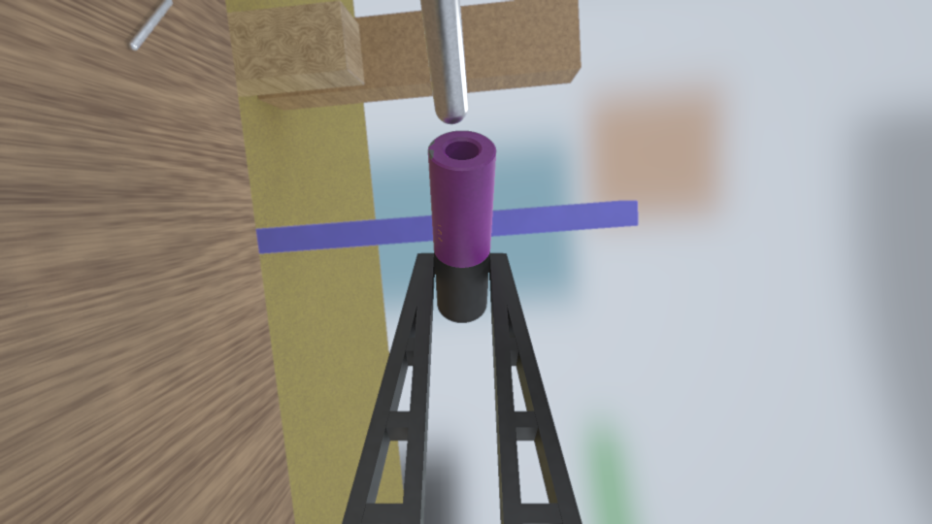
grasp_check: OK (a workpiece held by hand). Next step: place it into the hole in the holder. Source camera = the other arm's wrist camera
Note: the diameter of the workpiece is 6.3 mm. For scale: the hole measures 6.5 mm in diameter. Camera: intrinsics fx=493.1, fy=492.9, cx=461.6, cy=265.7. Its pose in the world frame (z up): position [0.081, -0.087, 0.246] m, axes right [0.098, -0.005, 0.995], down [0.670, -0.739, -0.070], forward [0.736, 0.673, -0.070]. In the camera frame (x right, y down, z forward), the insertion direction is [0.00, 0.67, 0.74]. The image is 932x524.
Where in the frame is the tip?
[452, 121]

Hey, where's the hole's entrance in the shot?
[462, 148]

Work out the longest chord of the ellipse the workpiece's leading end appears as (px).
15 px

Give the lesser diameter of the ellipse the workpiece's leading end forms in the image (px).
8 px

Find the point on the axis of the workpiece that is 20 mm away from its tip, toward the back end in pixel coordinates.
[441, 12]

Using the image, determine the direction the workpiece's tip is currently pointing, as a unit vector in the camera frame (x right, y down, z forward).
[0.08, 0.66, 0.75]

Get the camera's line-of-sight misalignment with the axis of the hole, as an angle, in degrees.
56°

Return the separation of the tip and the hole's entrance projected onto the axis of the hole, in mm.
2.9 mm

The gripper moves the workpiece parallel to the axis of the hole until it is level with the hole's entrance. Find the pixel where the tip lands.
[453, 134]

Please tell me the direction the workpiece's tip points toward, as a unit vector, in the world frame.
[1.00, 0.01, -0.02]

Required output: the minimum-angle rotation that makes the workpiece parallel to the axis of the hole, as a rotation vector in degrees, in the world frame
[0, 5, -1]

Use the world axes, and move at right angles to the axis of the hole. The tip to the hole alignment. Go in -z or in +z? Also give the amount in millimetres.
+z, 1.7 mm

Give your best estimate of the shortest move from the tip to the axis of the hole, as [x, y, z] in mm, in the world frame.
[0.2, -4.6, 1.7]

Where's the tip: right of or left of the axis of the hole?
left

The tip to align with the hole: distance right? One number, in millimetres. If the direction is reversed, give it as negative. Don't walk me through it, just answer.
+1.7

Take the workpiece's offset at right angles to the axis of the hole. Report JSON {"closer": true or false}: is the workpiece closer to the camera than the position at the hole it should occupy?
{"closer": false}

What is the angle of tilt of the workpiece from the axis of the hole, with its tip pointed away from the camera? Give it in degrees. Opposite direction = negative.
+1

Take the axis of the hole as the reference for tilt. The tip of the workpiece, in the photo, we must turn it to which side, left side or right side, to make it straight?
left

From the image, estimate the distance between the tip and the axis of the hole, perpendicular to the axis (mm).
4.9 mm
